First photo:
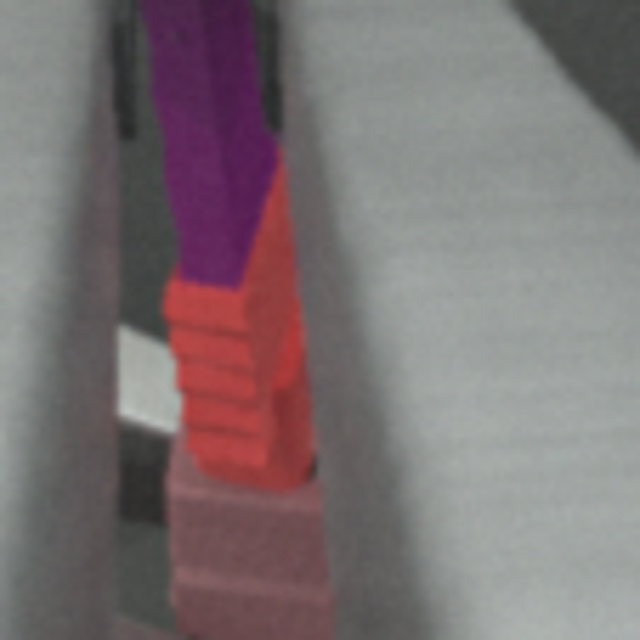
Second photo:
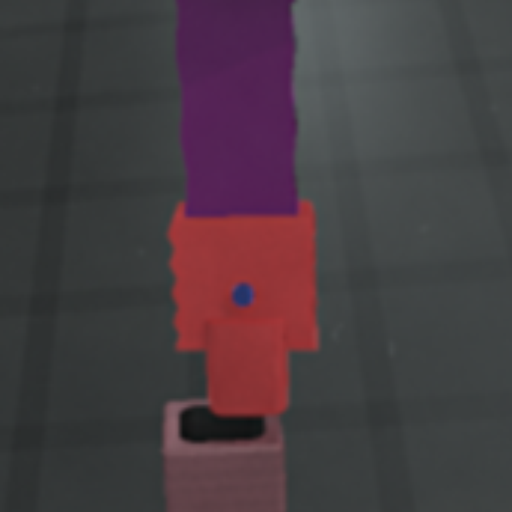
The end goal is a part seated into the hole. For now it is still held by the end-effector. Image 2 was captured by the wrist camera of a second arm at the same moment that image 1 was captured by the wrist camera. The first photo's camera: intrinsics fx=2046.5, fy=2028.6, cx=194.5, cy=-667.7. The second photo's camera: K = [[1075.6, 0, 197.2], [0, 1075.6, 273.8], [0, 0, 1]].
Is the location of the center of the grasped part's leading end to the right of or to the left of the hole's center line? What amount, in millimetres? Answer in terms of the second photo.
2.7 mm right
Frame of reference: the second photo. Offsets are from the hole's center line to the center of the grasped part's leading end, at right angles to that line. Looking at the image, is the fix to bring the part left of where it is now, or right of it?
The fix is to bring it left.
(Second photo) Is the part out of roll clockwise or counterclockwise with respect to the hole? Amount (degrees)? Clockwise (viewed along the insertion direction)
6.7° clockwise
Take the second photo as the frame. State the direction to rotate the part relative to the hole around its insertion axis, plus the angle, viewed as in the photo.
counterclockwise, 6.7°
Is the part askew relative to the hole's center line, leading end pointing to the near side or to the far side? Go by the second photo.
far side
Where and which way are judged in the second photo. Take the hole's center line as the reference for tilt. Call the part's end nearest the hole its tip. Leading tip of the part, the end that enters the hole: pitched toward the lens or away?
Away
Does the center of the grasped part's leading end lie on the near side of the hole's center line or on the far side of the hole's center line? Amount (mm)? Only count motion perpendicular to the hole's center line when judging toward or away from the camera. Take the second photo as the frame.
0.3 mm to the far side
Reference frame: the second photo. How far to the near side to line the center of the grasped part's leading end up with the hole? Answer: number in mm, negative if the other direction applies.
0.3
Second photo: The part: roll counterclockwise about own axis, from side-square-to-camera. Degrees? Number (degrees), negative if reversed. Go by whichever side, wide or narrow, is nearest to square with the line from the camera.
-4.7
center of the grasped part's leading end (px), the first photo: x=260, y=436
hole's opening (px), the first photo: x=263, y=422
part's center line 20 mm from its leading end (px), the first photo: x=228, y=196
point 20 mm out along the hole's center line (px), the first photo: x=254, y=189
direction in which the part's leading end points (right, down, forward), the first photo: [0.11, 0.91, 0.40]
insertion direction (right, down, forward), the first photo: [0.04, 0.91, 0.41]
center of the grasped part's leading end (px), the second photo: x=249, y=397
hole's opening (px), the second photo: x=221, y=422
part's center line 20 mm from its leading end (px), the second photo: x=241, y=190
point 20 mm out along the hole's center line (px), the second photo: x=211, y=213
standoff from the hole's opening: 2.2 mm
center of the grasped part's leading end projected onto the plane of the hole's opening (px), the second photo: x=250, y=419
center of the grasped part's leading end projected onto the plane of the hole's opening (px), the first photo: x=261, y=461
